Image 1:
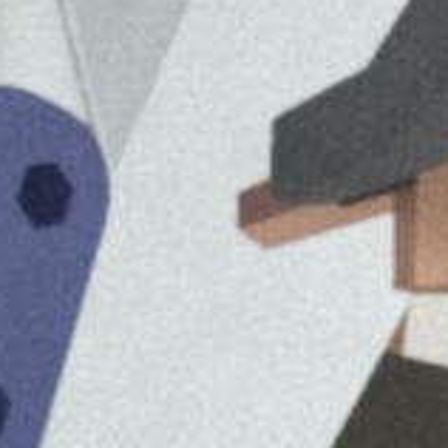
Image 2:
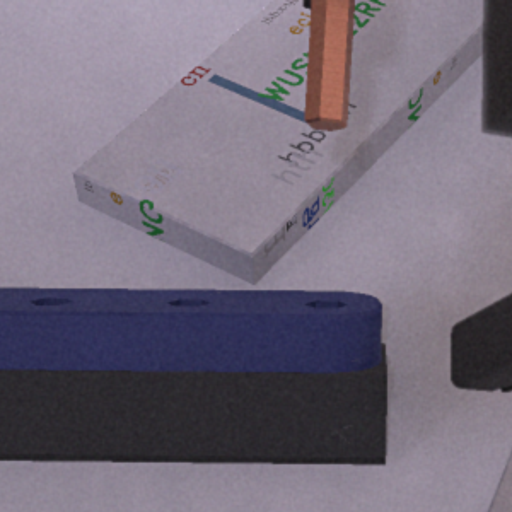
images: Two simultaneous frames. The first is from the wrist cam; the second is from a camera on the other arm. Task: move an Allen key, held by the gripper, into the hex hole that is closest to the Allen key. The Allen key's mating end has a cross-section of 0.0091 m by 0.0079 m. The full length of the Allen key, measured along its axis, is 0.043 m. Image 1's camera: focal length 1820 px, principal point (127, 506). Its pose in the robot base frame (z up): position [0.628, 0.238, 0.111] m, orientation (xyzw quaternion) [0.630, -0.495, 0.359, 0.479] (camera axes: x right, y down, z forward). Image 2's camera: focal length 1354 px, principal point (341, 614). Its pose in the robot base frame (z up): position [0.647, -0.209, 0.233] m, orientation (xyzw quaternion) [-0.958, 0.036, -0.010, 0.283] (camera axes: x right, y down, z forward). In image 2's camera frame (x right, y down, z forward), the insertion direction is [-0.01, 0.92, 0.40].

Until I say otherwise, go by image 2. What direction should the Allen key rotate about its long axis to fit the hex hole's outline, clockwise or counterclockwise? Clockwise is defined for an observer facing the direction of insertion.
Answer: clockwise
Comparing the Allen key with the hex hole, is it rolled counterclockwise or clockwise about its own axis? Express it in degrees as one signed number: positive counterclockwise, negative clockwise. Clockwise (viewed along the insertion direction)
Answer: +15
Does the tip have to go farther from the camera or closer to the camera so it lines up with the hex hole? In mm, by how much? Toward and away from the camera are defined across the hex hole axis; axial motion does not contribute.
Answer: farther, 5.8 mm
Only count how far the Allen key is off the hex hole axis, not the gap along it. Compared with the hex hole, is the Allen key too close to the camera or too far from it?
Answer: Too close
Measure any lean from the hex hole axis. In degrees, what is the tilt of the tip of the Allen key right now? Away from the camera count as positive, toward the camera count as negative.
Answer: -18°
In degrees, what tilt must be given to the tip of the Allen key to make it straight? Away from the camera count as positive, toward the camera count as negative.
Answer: +18°
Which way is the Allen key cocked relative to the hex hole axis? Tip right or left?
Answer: left
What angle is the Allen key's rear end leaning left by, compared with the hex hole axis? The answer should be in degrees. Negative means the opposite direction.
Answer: -3
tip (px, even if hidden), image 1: (264, 214)
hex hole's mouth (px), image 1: (45, 195)
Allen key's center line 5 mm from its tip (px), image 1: (283, 207)
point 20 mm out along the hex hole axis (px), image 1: (139, 195)
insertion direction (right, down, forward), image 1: [-0.63, -0.13, 0.77]
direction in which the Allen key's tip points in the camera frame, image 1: [-0.38, 0.01, 0.92]
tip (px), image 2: (325, 126)
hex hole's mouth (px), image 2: (326, 304)
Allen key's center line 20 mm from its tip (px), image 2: (331, 25)
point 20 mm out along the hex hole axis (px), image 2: (326, 209)
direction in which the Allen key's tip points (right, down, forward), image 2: [-0.06, 0.99, 0.09]
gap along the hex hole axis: 37.2 mm
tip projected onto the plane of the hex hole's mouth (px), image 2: (325, 309)
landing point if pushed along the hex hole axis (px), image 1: (77, 211)
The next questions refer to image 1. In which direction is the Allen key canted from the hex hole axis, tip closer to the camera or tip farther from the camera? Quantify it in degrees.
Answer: farther, 16 deg
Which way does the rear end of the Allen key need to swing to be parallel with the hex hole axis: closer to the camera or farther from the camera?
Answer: farther
